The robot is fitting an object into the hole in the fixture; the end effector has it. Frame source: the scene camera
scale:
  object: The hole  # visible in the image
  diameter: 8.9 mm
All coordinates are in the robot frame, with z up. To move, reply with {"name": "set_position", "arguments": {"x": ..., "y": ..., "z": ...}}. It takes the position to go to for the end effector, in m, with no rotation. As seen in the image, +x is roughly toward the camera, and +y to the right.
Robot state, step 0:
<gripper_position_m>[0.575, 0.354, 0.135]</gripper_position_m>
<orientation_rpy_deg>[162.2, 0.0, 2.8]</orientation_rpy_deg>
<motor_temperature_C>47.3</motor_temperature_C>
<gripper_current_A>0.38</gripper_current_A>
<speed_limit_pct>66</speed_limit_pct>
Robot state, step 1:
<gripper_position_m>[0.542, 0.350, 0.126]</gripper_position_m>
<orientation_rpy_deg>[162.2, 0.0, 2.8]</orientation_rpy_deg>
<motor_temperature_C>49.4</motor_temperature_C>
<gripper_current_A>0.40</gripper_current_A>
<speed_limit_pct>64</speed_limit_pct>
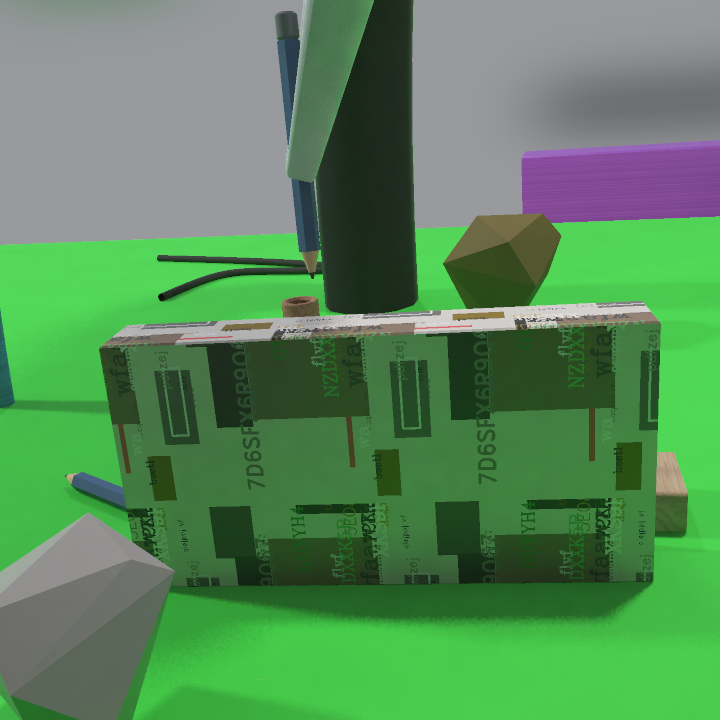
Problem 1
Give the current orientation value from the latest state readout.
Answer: [162.2, 0.0, 2.8]

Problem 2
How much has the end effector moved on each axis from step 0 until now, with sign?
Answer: [-0.033, -0.004, -0.009]

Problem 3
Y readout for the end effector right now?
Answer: 0.350
